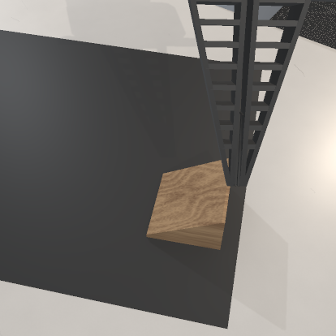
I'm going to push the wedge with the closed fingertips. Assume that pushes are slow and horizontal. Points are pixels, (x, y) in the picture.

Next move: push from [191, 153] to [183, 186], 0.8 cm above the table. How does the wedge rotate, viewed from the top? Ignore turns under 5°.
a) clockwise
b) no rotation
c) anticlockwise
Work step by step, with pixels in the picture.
In the picture, it goes mostly down.
The center of mass is at [200, 203].
The push's line passes left of the center of mass.
Pushing down, left of the center of mass, turns it counterclockwise.
Answer: c
